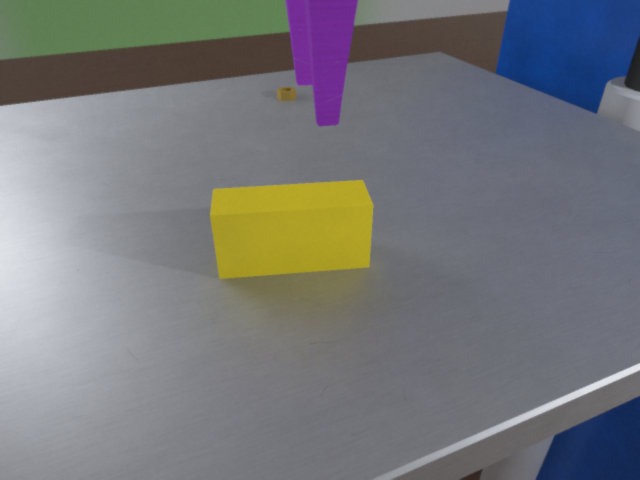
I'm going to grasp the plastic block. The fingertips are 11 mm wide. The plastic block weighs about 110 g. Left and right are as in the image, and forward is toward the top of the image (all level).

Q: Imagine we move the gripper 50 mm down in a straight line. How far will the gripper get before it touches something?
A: About 45 mm
